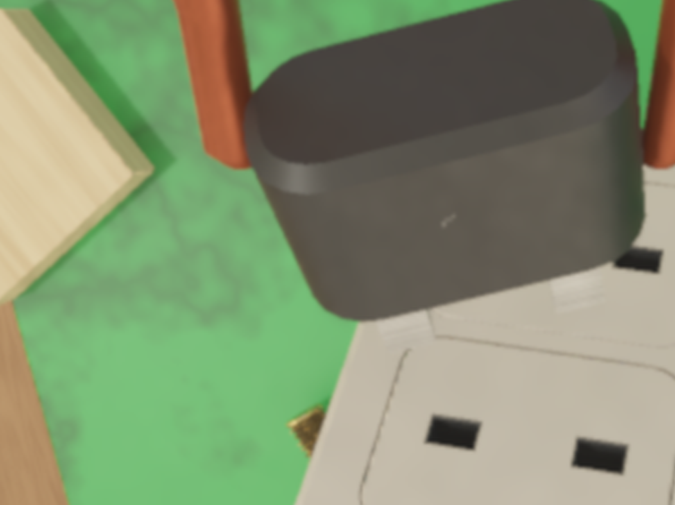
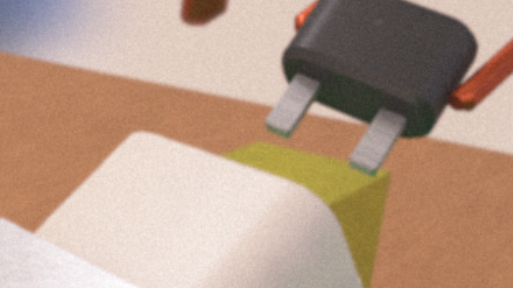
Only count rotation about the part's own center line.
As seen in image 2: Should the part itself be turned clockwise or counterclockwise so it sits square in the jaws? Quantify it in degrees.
Counterclockwise, 9.2°
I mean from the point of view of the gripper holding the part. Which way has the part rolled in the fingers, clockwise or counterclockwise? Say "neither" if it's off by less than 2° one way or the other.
Counterclockwise
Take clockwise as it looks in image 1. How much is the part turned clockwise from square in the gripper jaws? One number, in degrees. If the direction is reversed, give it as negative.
-9.2
